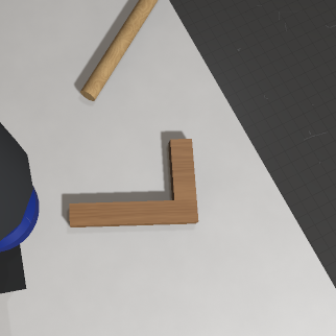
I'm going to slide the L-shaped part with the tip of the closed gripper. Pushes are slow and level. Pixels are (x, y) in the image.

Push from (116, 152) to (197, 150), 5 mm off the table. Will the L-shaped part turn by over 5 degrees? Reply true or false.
true
